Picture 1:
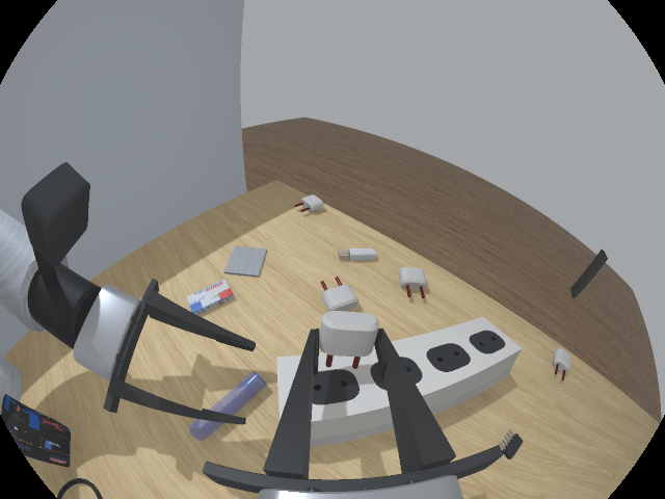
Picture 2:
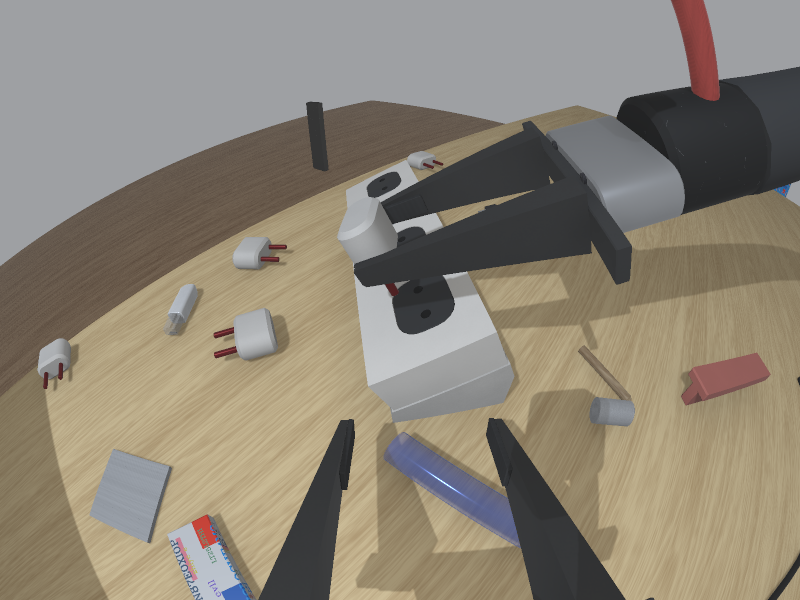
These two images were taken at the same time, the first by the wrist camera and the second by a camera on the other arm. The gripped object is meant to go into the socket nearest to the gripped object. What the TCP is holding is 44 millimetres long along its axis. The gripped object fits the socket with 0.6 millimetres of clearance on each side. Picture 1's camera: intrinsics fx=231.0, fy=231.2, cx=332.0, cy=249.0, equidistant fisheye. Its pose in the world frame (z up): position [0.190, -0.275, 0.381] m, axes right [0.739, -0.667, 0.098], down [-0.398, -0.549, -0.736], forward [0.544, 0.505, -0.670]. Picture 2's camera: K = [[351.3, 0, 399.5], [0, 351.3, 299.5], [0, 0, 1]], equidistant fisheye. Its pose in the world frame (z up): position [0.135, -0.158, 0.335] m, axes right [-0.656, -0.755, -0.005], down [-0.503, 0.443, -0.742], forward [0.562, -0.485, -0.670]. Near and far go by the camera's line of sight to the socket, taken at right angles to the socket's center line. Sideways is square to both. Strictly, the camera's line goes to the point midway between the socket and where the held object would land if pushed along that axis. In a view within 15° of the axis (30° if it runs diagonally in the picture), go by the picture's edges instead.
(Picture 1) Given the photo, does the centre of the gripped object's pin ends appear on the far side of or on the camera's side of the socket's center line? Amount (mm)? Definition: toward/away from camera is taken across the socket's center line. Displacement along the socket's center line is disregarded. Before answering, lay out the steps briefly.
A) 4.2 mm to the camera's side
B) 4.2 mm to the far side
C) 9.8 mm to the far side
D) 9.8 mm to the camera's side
Picture 1: tip at (341, 366), socket at (330, 385)
Picture 2: tip at (396, 281), socket at (421, 301)
Let g be the gap along the axis, d the offset away from picture 1's camera, and s the offset to the right in picture 1
s ≈ 7.3 mm
In picture 1 it looks 14.4 mm out along the axis: 0.61 g + 0.79 d - 0.03 s = 14.4
In picture 2 it looks -6.2 mm across the axis (right is positive): -0.92 d + 0.39 s = -6.2
Solving: g = 11.2 mm, d = 9.8 mm
Final answer: C
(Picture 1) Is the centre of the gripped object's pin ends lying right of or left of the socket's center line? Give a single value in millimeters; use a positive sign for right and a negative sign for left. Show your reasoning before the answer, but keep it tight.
Tip at (341, 366), socket at (330, 385)
Gap along the axis ≈ 11.1 mm
Pushed straight in, it lands at (341, 376)
Its miss has a component of 10.0 px right
Scale that way ≈ 1.38 px/mm
Offset = 10.0 / 1.38 = 7.2 mm
Final answer: +7.2
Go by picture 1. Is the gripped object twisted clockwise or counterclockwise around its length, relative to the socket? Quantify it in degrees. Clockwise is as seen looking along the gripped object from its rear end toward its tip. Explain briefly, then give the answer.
Across its tip, its midline runs from (325, 365) to (357, 367)
Matched to the socket, that would run from (325, 367) to (357, 365)
So it's rolled about 12° clockwise
Final answer: Clockwise, 12 degrees
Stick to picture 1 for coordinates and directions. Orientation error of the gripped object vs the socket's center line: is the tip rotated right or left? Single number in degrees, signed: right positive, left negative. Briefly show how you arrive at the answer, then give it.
Tip at (341, 366)
30 mm back along its center line: (348, 335)
If it were straight, that would be at (343, 335)
The difference has a component of 4.7 px right
At about 1.56 px/mm, that's 4.7 / 1.56 = 3.0 mm
Its rear end leans asin(3.0 / 30) = 6° that way, so its tip points left
Final answer: -6
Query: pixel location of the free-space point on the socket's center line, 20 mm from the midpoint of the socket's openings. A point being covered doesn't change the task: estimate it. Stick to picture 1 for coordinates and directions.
(331, 368)
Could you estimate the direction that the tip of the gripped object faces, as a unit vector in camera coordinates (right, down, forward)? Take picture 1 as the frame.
[-0.11, 0.95, 0.30]
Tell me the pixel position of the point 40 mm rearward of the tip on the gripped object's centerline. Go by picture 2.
(360, 220)
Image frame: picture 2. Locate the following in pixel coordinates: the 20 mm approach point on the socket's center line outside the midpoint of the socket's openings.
(406, 275)
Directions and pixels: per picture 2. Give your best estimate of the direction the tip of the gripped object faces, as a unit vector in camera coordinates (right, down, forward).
[0.42, 0.70, 0.58]
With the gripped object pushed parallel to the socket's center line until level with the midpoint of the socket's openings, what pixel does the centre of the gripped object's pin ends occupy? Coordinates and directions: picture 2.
(405, 295)
